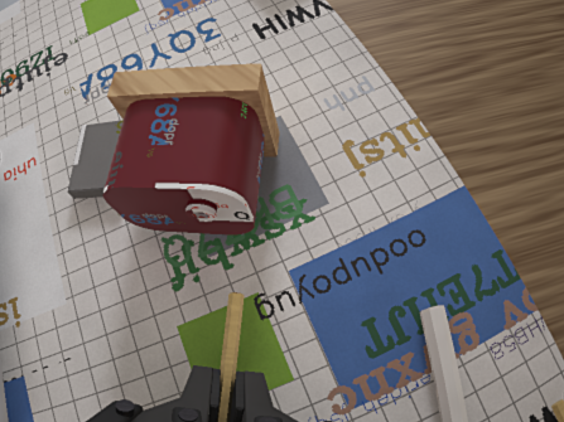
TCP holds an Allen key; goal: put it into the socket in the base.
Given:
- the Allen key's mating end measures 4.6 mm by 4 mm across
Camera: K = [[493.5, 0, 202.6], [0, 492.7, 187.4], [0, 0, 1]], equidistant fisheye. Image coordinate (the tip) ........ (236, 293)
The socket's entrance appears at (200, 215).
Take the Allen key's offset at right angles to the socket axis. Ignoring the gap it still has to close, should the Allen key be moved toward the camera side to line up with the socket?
Yes
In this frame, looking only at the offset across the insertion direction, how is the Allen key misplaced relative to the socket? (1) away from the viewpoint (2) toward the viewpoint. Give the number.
1
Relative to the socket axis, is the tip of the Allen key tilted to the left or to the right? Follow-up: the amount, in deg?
2 degrees left
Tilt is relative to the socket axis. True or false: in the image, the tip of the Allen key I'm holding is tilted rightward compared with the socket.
False
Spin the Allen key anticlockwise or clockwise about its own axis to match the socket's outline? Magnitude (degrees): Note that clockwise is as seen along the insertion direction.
Can't tell exactly from this view: probably between 11 degrees clockwise and 27 degrees anticlockwise. I'd look again from closer, or from another side.
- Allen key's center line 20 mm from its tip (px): (229, 360)
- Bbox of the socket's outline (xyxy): [192, 212, 209, 218]
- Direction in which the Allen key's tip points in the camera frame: [0.12, -0.91, 0.40]
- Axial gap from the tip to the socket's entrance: 20 mm
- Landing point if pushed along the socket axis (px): (245, 232)
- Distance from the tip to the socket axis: 16 mm
